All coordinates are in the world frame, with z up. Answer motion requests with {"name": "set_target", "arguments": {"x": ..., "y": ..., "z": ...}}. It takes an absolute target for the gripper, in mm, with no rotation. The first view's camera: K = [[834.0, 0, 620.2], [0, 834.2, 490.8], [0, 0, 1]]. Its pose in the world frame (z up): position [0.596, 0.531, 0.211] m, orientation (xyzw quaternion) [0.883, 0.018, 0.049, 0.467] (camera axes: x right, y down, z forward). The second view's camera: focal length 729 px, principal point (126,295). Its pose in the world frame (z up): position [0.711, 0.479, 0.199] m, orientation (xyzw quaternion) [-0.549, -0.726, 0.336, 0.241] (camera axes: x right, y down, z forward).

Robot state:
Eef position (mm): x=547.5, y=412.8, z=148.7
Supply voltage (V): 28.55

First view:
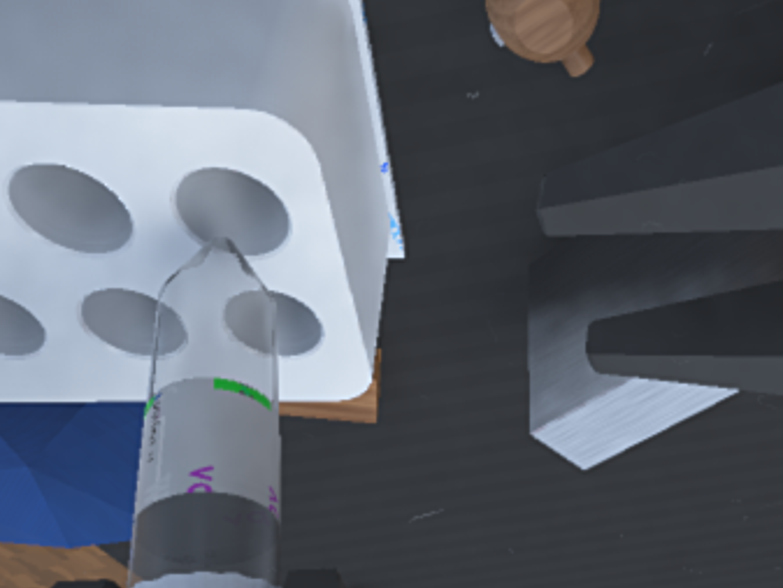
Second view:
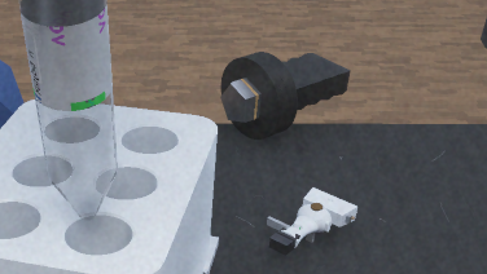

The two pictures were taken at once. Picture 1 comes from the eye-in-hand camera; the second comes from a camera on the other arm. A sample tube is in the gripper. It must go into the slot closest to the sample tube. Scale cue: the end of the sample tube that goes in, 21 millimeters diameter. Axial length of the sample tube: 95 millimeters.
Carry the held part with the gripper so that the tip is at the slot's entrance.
{"name": "set_target", "arguments": {"x": 550.0, "y": 417.0, "z": 144.2}}
